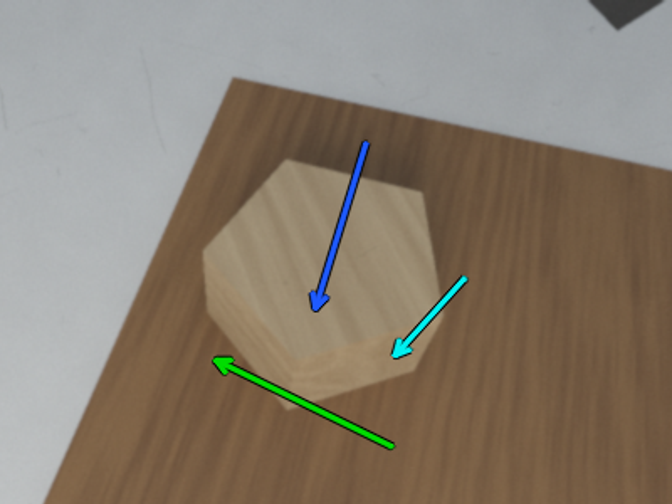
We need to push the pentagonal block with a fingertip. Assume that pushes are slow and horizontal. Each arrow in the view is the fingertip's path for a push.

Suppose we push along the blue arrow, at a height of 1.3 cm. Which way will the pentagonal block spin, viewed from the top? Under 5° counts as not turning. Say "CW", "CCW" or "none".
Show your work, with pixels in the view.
The push goes from (365, 143) to (315, 308).
In the view, it goes mostly down.
The center of mass is at (322, 283). Projected to the push's height, it's at (320, 292).
The push's line passes through the center of mass.
Pushing down, through the center of mass, slides it with almost no turn.
Answer: none
